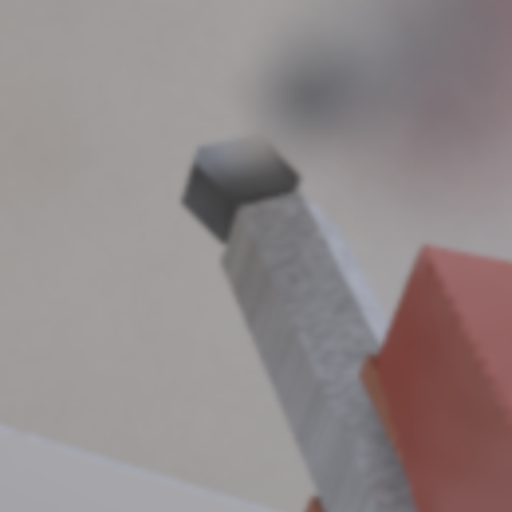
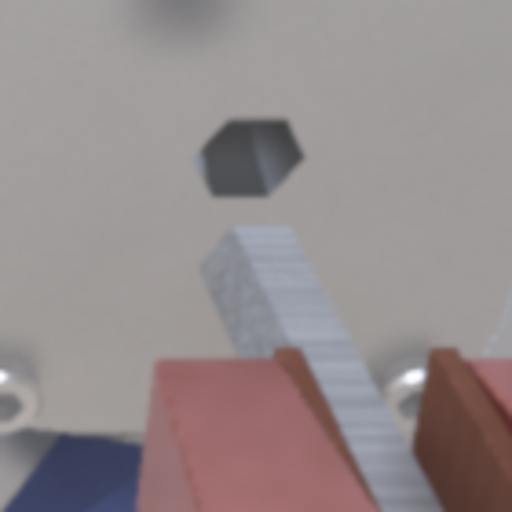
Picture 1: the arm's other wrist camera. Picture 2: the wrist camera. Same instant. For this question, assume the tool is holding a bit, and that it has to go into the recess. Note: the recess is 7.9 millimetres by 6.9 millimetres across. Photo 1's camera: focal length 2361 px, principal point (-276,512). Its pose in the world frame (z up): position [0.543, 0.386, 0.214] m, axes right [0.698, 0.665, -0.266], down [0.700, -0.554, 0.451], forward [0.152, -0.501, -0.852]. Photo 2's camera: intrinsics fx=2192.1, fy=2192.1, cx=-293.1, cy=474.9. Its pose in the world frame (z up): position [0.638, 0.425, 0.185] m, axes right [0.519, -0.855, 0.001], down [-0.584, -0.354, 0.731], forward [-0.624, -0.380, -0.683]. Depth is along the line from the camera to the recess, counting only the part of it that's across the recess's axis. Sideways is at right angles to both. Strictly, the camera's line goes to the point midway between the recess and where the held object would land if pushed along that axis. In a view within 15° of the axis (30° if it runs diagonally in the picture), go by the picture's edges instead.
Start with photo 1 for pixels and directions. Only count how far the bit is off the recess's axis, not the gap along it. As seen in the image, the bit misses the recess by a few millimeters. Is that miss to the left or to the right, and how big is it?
To the right, 2.9 mm
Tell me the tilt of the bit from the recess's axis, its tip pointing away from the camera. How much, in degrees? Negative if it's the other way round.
-2
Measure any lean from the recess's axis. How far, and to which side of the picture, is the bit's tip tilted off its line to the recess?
16° to the left
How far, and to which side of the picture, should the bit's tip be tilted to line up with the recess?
16° to the right
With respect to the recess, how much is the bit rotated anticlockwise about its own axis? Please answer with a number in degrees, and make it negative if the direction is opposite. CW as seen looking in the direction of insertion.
0
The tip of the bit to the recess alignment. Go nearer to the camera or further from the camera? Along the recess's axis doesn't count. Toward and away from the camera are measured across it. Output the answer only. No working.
further
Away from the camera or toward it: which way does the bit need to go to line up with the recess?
away
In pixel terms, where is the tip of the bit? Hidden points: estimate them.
(278,242)
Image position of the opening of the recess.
(240,189)
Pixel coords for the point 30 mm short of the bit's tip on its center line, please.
(403,503)
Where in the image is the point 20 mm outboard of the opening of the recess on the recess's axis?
(212,305)
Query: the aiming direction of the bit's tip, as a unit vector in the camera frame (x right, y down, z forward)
[0.00, -0.52, 0.86]
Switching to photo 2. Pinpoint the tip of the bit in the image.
(252,265)
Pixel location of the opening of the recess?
(248,158)
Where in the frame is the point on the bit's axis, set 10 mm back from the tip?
(287,337)
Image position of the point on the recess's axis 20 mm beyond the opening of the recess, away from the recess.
(302,357)
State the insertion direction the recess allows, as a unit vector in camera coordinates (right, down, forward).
[0.00, -0.73, 0.68]
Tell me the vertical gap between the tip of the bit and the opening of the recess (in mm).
14.1 mm
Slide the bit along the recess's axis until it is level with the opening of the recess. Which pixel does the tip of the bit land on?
(217,128)
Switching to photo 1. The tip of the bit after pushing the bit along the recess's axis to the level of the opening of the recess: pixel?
(292,164)
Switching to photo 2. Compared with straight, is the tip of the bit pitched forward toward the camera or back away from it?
The tip is pitched back away from the camera.
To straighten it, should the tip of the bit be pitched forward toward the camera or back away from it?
The tip should be pitched forward toward the camera.
